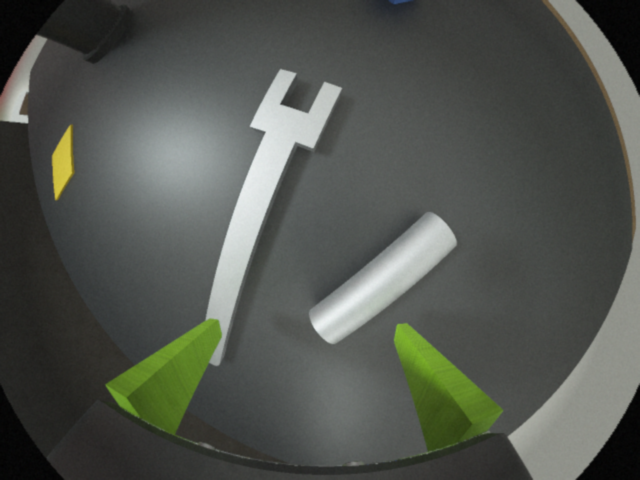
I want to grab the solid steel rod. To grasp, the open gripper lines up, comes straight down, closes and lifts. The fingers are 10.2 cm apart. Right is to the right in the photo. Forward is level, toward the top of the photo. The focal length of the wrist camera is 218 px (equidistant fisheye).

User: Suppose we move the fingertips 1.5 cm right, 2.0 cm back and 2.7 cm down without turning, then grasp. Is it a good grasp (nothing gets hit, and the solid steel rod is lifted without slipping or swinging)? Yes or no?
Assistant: No
